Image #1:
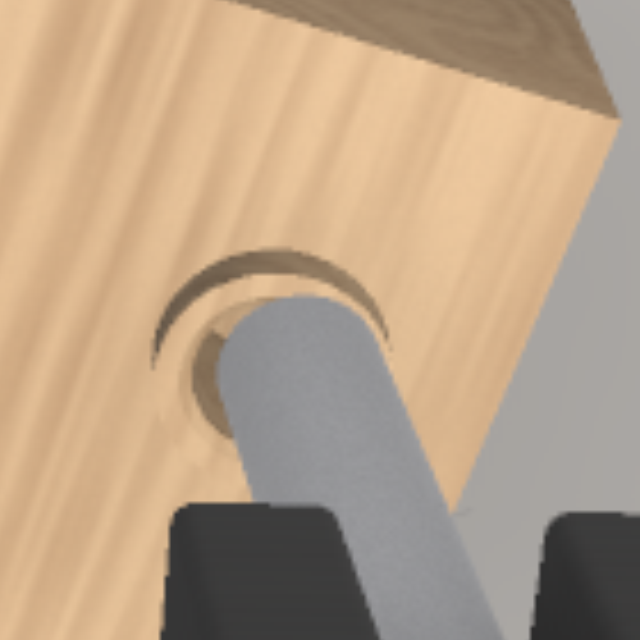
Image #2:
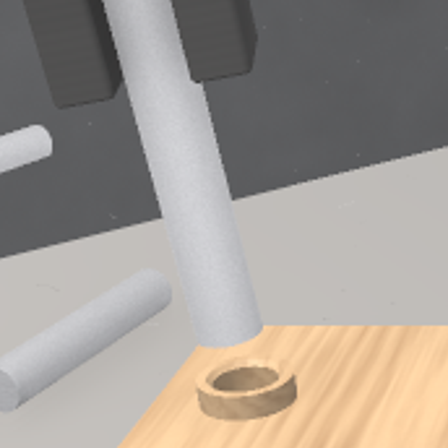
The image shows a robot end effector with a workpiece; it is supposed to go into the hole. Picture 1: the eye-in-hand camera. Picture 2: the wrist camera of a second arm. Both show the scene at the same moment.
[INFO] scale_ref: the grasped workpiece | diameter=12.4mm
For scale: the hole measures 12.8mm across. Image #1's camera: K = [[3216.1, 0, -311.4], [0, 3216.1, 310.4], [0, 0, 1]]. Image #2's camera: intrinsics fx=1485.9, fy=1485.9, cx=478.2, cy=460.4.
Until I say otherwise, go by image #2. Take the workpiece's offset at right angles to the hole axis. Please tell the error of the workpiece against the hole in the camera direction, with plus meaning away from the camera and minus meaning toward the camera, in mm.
-6 mm

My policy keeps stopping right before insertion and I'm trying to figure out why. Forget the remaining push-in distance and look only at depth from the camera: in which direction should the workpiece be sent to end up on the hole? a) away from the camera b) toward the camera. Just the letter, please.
a

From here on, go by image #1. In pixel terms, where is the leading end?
[299, 369]

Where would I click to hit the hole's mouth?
[273, 383]

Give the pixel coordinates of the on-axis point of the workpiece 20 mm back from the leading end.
[342, 489]

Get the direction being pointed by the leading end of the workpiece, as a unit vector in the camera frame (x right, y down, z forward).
[0.02, -0.40, 0.92]

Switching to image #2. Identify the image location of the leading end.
[230, 333]

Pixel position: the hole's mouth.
[245, 375]

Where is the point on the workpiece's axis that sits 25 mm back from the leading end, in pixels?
[196, 205]

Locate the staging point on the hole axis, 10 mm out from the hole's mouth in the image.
[237, 327]

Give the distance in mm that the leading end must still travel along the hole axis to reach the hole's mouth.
11 mm

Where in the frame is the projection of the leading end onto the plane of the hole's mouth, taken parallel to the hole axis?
[238, 389]

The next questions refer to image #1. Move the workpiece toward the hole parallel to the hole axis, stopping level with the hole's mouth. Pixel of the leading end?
[291, 310]

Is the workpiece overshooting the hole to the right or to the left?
right

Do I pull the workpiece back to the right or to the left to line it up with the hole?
left

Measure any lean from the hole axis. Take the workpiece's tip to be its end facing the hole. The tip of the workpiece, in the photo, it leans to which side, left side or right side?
left

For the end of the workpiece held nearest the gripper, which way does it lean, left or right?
right
